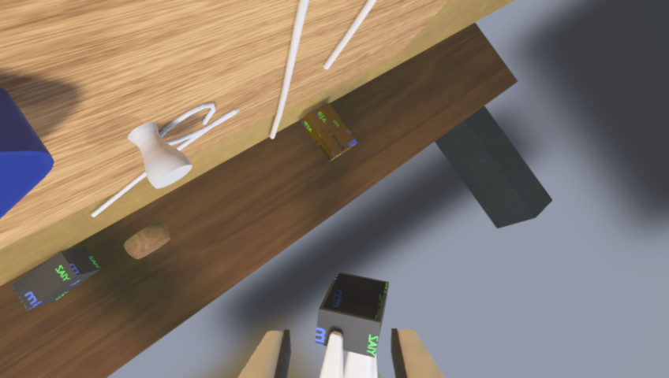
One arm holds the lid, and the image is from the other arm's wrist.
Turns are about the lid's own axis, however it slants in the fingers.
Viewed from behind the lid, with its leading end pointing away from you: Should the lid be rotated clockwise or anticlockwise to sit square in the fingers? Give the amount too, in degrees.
9 degrees anticlockwise
